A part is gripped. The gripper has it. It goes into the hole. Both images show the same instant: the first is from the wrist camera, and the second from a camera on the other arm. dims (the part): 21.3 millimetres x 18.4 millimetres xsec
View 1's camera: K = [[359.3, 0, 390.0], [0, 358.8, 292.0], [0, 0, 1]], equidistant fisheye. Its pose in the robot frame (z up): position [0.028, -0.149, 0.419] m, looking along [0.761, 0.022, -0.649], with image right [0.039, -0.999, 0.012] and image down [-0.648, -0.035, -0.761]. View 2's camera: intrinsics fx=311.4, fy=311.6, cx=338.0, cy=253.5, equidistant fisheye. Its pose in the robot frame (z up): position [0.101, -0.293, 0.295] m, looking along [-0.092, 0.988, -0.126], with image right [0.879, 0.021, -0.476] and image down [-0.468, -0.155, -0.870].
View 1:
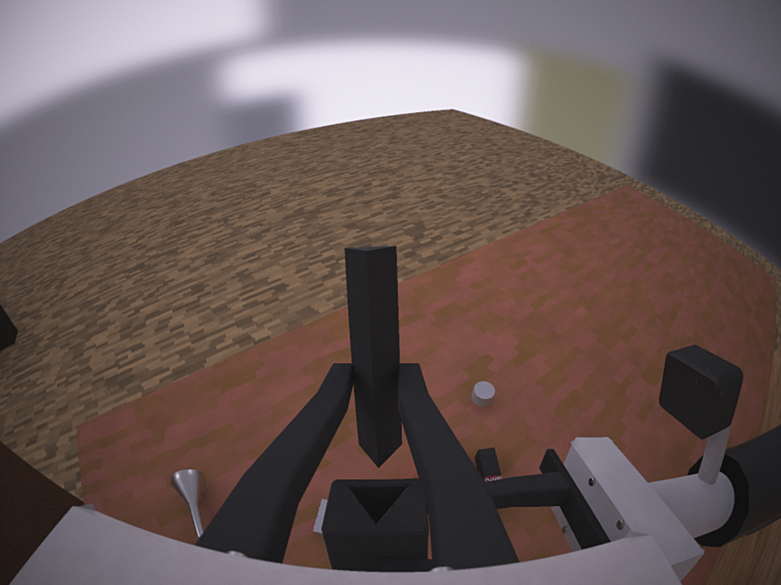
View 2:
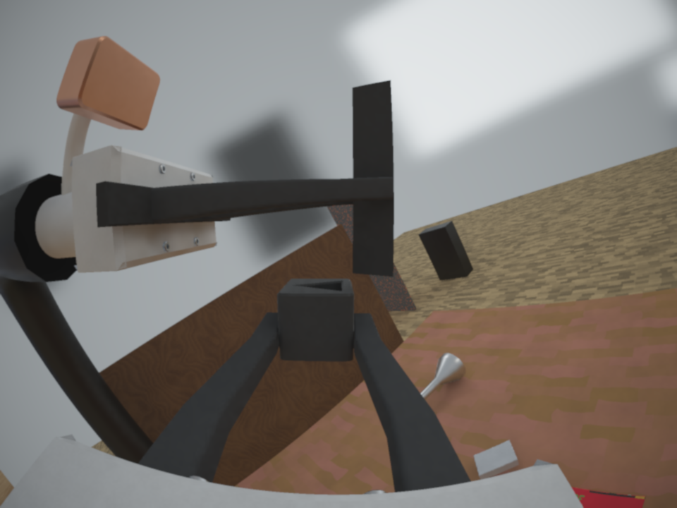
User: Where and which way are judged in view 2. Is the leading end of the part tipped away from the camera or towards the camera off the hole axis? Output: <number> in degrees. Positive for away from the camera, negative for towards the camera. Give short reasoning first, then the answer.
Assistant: If it were straight, the part would be seen about 82° from end-on
It's seen about 81° from end-on
Its rear end leans 82 - 81 = 1° towards the camera, so its leading end points away from the camera
Final answer: 1
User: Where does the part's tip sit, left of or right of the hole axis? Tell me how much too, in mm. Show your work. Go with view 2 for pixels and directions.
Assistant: Leading end at (377, 273), hole at (326, 285)
Gap along the axis ≈ 6.1 mm
Pushed straight in, it lands at (377, 285)
Its miss has a component of 50.9 px right
Scale that way ≈ 2.03 px/mm
Offset = 50.9 / 2.03 = 25.1 mm
Final answer: Right, 25.1 mm
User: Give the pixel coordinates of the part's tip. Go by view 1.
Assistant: (379, 452)
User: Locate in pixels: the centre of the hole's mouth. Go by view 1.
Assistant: (377, 497)
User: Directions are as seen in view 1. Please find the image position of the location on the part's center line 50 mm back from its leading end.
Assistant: (374, 356)
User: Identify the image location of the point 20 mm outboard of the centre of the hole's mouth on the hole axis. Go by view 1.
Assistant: (374, 462)
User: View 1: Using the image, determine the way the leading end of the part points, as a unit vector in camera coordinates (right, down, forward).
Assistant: [0.03, 0.98, 0.21]
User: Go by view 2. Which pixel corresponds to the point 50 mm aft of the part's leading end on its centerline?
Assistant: (377, 171)
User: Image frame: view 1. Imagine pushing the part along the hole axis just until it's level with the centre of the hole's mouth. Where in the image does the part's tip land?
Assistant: (380, 461)
